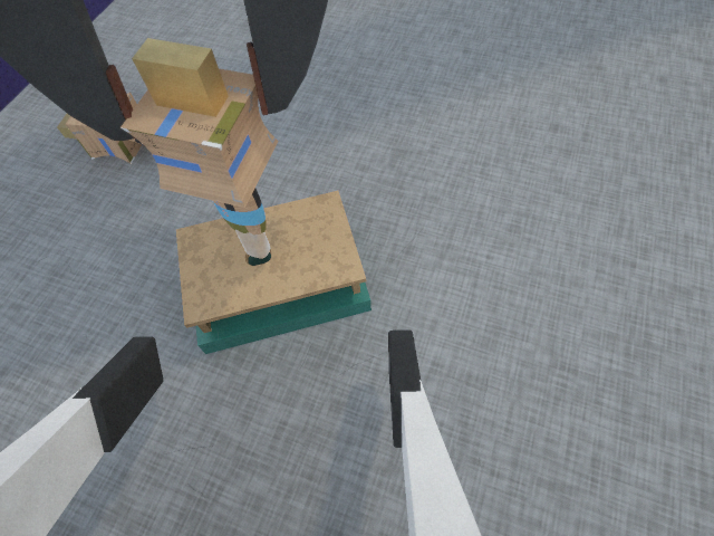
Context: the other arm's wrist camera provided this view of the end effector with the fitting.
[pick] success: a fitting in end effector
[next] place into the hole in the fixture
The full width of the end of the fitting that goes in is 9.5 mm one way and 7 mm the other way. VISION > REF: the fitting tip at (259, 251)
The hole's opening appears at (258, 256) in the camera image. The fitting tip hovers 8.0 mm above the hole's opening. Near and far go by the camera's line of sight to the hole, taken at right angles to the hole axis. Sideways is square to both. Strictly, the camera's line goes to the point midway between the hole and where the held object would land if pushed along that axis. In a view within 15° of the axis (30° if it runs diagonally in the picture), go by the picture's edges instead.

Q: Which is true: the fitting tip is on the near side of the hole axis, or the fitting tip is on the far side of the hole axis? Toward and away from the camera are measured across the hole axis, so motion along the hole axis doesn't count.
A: near side
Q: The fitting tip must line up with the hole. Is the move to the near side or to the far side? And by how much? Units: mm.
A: 3 mm to the far side
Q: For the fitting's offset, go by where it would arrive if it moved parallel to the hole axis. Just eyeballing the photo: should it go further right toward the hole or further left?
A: It should go further left.
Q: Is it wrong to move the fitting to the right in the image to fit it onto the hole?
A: Yes
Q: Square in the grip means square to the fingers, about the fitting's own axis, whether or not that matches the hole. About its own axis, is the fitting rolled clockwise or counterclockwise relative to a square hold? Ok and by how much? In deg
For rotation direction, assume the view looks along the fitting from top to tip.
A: 31° clockwise
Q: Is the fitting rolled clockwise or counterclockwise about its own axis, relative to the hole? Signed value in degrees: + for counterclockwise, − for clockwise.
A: -32
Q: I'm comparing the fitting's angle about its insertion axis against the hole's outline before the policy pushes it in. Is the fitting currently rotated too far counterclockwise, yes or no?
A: No.
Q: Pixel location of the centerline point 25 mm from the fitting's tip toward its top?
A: (242, 213)
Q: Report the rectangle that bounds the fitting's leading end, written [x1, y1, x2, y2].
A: [249, 244, 268, 258]
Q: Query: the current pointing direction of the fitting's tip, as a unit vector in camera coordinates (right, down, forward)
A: [0.05, 0.48, 0.87]
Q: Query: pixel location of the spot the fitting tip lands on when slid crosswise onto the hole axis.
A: (253, 245)
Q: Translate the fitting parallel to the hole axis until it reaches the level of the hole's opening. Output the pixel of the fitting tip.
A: (263, 262)
